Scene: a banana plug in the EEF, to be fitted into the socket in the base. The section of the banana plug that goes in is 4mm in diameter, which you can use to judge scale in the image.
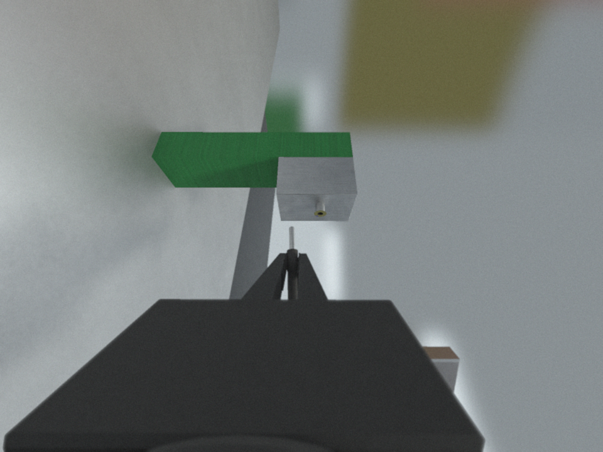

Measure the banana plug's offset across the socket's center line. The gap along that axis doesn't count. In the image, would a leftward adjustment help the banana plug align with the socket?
No
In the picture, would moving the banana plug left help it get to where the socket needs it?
No
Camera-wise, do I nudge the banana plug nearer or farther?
farther
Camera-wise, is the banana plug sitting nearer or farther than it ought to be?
nearer
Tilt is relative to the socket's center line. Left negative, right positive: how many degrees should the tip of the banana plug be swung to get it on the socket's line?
3°
